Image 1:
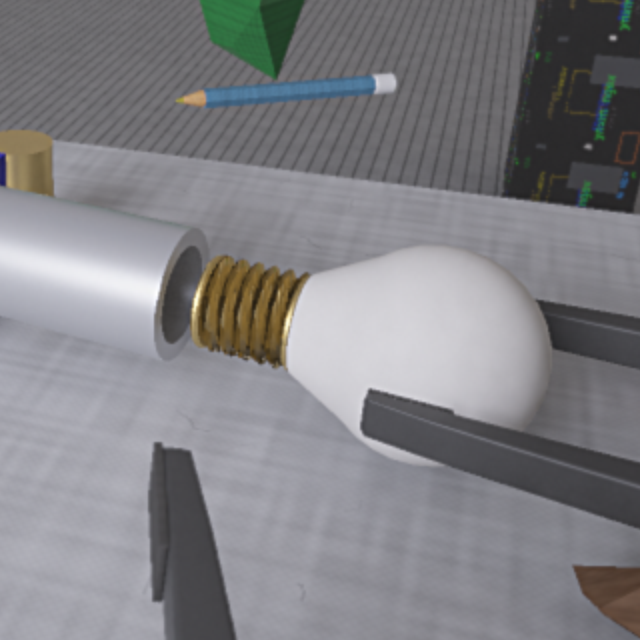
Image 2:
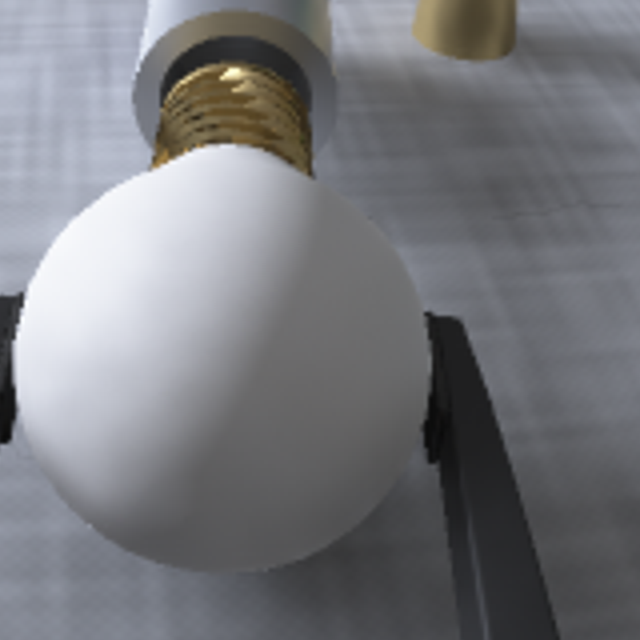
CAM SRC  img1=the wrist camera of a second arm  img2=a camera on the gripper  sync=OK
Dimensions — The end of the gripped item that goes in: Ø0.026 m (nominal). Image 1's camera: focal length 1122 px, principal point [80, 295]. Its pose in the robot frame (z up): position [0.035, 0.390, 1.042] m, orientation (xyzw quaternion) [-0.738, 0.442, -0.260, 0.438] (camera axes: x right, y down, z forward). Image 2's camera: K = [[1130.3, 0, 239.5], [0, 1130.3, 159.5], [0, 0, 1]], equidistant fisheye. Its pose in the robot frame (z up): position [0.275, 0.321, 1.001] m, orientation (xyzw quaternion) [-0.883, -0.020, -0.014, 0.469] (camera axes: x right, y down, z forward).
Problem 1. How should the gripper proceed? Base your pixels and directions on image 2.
It's lined up and straight, so slide it straight in.
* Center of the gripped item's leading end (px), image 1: [208, 300]
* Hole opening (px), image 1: [182, 294]
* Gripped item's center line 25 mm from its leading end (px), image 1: [300, 323]
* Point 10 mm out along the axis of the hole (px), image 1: [217, 303]
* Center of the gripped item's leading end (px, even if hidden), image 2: [234, 124]
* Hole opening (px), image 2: [235, 102]
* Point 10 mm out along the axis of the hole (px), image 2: [234, 133]
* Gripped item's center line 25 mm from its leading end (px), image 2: [230, 213]
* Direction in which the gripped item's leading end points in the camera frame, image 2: [0.02, -0.56, 0.83]
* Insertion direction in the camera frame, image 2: [0.02, -0.56, 0.83]
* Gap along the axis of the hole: 7.3 mm
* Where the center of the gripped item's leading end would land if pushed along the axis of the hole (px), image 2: [235, 102]
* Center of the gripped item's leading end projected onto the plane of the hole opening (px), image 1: [182, 294]
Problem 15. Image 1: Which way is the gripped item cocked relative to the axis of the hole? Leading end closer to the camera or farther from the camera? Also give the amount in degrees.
0.0°
